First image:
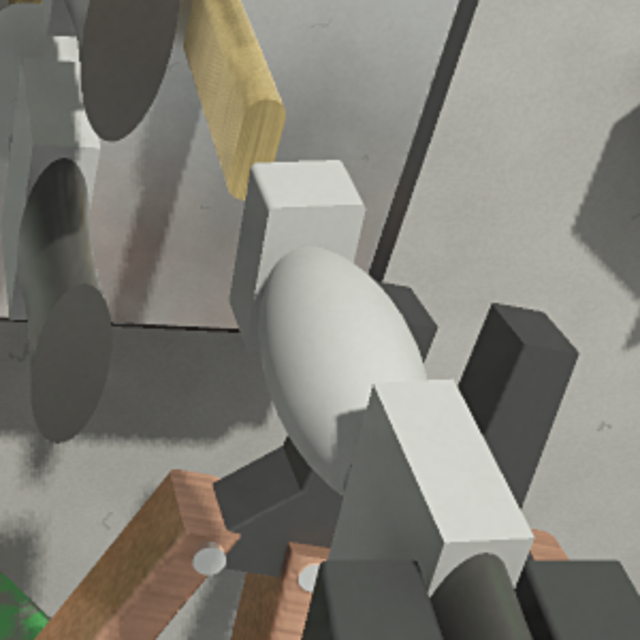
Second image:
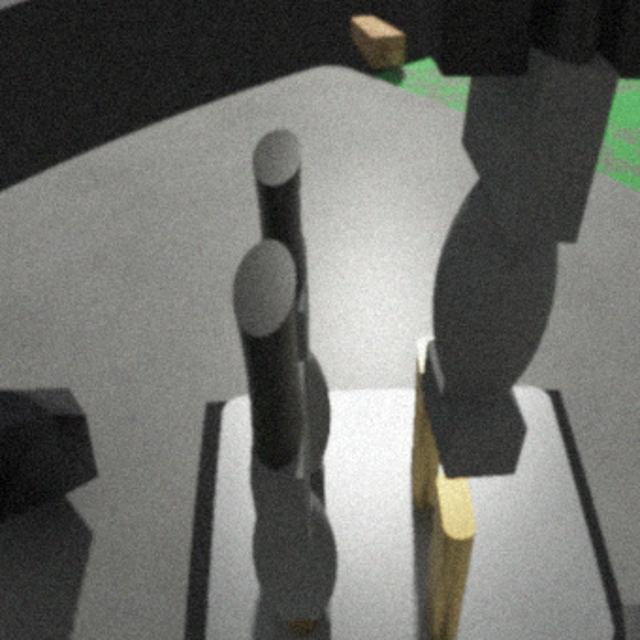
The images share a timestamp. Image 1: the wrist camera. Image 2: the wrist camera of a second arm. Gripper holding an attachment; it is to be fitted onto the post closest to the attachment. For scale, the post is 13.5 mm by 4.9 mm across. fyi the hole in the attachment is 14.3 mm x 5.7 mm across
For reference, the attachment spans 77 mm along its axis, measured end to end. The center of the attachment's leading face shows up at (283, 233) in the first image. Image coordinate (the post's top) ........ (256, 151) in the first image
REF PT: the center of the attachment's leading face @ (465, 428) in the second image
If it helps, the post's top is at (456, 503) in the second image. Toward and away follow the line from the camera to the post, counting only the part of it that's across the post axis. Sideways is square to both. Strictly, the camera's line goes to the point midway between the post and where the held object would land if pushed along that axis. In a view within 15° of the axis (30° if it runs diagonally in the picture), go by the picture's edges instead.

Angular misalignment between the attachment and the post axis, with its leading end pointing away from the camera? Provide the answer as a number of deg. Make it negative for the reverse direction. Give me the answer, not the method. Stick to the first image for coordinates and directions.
-2

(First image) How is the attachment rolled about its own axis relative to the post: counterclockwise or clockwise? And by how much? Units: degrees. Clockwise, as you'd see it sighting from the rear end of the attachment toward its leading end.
Counterclockwise, 5 degrees

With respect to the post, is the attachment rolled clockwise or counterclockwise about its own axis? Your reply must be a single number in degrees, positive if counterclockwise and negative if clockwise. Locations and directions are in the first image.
+5

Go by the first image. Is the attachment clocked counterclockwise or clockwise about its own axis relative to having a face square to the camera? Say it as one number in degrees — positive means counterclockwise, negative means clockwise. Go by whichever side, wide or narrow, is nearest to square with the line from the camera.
-27

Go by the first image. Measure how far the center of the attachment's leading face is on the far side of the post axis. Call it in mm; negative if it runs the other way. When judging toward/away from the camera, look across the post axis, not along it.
+0.1
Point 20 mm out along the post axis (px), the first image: (291, 248)
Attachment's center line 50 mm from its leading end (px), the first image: (431, 581)
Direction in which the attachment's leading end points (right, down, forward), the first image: [-0.07, -0.67, 0.74]
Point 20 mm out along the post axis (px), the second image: (469, 410)
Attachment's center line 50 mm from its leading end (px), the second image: (534, 82)
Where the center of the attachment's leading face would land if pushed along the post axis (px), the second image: (455, 504)
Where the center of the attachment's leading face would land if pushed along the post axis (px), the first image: (254, 152)

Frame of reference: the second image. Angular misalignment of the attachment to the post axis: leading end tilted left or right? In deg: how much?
Left, 3 degrees

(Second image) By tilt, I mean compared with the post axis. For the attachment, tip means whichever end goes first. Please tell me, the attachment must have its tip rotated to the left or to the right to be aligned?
To the right.
